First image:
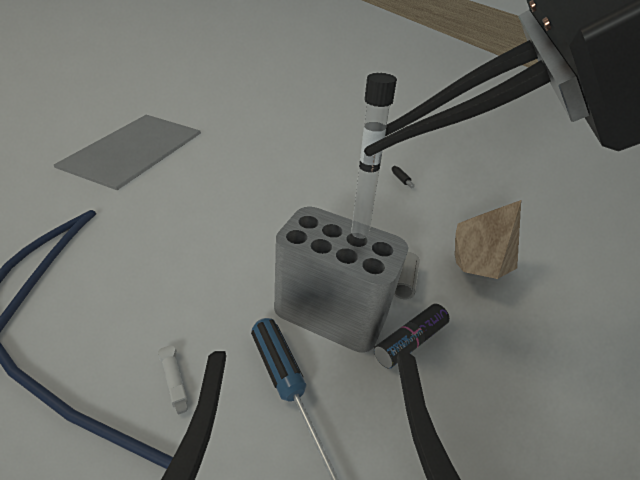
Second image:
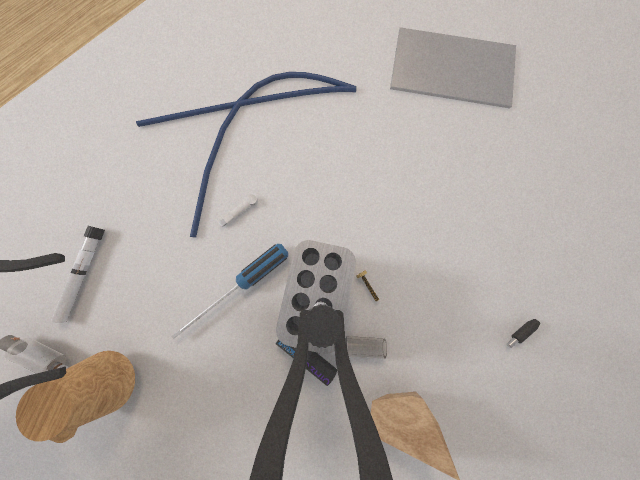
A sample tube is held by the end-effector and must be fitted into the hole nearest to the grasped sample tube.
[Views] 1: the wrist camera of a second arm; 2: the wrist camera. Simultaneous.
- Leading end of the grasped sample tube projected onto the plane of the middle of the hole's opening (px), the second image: (320,308)
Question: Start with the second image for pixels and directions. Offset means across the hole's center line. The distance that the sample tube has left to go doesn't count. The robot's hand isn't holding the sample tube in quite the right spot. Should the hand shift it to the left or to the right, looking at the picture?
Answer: It should shift it to the right.
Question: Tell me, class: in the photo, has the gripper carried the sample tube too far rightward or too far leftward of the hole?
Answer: It has carried it too far leftward.
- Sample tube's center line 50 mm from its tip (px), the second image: (321,315)
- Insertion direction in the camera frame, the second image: [0.00, 0.16, 0.99]
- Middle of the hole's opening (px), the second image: (323,307)
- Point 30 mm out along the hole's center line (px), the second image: (324,311)
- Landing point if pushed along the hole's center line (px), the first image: (358,242)
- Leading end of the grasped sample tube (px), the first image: (360,233)
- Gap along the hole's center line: 8 mm
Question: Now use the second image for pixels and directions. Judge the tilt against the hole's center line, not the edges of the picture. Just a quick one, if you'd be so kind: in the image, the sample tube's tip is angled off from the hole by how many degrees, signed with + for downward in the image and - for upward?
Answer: +3°
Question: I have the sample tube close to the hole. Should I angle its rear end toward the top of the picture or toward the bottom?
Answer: Bottom
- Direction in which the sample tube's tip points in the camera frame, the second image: [0.00, 0.21, 0.98]
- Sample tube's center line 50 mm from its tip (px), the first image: (369,167)
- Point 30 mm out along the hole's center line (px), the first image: (364,204)
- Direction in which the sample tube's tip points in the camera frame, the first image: [-0.03, 0.76, 0.65]
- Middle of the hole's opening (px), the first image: (357,239)
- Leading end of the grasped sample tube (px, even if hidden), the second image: (320,309)
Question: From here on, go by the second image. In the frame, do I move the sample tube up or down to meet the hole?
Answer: up
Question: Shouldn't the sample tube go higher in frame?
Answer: Yes
